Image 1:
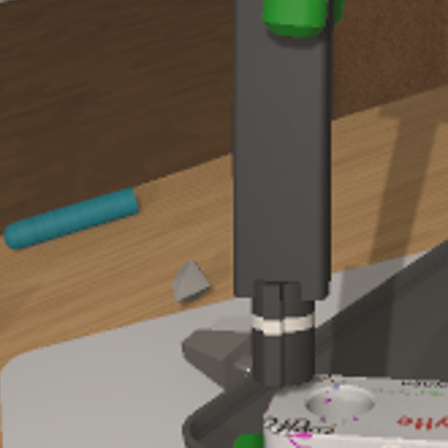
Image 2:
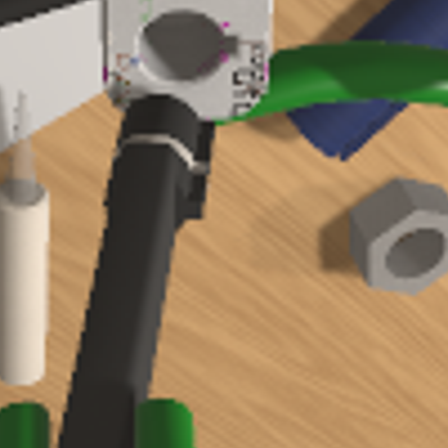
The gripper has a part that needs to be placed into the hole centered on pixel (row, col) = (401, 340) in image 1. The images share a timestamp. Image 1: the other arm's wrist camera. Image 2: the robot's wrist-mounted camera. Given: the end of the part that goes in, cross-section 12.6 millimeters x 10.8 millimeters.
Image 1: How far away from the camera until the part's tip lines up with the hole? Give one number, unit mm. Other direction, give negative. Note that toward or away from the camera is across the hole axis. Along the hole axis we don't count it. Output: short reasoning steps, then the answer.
Image 1: tip at [283, 377], hole at [340, 401]
Image 2: tip at [161, 124], hole at [180, 48]
Let g be the gap along the axis, d the offset away from image 1's camera, and s the offset to the right in image 1
s ≈ -9.5 mm
In image 1 it looks 4.4 mm out along the axis: 0.89 g + 0.46 d + 0.01 s = 4.4
In image 2 it looks -3.7 mm across the axis (right is positive): -0.99 d - 0.12 s = -3.7
Solving: g = 2.5 mm, d = 4.9 mm
Answer: -4.9

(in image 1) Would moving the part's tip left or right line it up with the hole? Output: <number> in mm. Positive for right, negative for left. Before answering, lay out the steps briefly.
Tip at [283, 377], hole at [340, 401]
Gap along the axis ≈ 2.6 mm
Pushed straight in, it lands at [284, 391]
Its miss has a component of 55.2 px left
Scale that way ≈ 5.8 px/mm
Offset = 55.2 / 5.8 = 9.5 mm
Answer: +9.5

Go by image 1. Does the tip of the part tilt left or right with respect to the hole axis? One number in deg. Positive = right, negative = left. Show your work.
Tip at [283, 377]
50 mm back along its center line: [282, 82]
If it were straight, that would be at [269, 86]
The difference has a component of 11.8 px right
At about 6.23 px/mm, that's 11.8 / 6.23 = 1.9 mm
Its tail end leans asin(1.9 / 50) = 2° that way, so its tip points left
Answer: -2

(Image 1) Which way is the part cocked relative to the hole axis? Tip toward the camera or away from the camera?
Toward
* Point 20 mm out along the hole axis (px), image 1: [336, 290]
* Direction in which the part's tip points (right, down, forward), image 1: [-0.02, 0.97, 0.24]
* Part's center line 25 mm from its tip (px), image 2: [139, 244]
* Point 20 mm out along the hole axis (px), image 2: [191, 139]
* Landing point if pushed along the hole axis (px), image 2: [160, 113]

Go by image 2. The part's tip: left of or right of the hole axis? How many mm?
Left, 3.5 mm

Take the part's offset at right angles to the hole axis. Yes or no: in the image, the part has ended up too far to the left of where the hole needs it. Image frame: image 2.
Yes
